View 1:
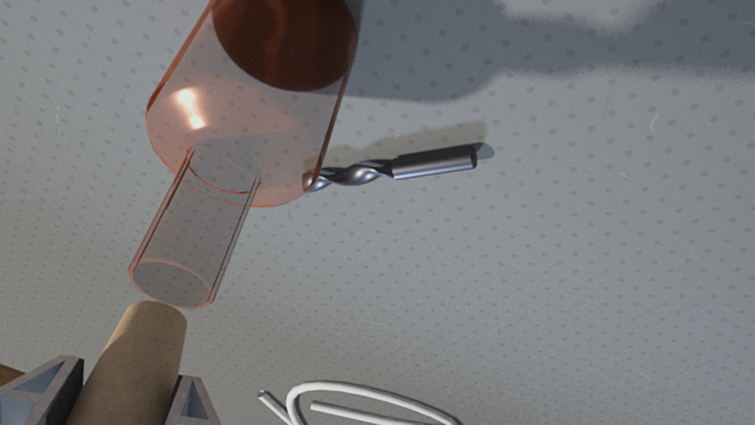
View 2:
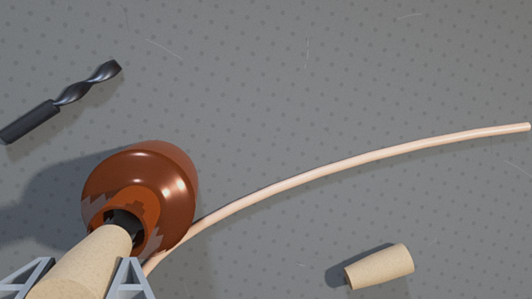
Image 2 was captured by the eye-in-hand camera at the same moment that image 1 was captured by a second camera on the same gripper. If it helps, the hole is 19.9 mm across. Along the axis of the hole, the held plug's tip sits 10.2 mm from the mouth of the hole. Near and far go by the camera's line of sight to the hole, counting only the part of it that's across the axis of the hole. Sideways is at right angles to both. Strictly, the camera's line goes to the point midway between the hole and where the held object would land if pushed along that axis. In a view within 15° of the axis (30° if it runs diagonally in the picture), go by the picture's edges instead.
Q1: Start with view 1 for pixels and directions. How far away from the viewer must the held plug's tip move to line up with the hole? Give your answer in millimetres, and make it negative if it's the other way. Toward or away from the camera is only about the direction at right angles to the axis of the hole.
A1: +0.4
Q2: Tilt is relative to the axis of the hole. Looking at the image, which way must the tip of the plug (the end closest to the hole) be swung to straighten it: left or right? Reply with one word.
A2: right
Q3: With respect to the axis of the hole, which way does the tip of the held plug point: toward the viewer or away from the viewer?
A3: away
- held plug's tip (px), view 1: (156, 319)
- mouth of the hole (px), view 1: (171, 285)
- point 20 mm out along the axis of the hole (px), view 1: (139, 356)
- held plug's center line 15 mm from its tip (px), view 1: (137, 373)
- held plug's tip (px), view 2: (111, 244)
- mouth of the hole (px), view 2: (117, 234)
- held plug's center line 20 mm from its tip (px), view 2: (91, 272)
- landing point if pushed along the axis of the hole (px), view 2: (117, 235)
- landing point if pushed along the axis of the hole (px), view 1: (172, 285)
